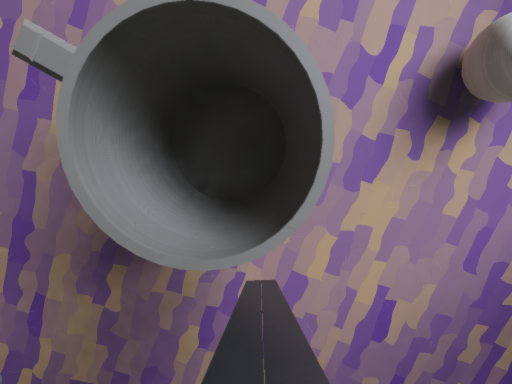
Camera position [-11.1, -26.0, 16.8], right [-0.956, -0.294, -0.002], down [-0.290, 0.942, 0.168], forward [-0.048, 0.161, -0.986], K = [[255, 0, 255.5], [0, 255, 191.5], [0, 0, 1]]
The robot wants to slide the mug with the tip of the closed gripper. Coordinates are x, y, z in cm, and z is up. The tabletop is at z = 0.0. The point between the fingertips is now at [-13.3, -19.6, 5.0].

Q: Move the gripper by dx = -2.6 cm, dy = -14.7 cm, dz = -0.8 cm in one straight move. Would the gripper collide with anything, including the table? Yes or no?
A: Yes

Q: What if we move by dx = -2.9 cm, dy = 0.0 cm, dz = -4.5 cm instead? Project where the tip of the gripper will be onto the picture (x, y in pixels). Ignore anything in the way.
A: [299, 262]

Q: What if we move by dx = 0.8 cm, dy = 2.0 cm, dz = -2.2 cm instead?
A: [238, 293]

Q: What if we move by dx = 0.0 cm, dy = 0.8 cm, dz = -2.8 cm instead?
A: [256, 272]

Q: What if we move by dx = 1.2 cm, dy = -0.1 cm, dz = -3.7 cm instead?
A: [243, 248]

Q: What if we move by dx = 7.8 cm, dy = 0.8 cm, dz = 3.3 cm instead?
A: [53, 293]

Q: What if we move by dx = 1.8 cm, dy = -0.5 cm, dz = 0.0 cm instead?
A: [228, 267]

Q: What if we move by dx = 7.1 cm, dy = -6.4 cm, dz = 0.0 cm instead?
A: [152, 116]
